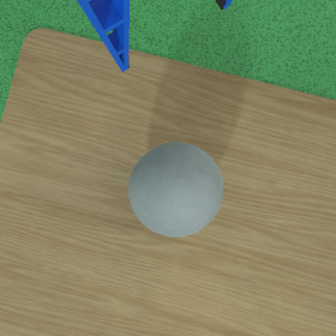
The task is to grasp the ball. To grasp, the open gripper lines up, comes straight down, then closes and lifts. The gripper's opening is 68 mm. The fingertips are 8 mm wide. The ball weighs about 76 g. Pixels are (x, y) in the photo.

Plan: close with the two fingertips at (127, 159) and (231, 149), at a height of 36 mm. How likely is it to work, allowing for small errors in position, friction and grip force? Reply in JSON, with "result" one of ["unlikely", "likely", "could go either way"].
{"result": "unlikely"}
